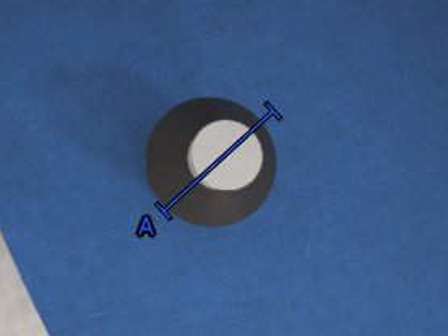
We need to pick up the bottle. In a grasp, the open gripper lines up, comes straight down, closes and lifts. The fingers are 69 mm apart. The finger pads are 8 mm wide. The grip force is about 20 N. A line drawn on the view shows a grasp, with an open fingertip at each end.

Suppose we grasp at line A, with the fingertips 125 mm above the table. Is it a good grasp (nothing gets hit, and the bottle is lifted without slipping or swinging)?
Yes.
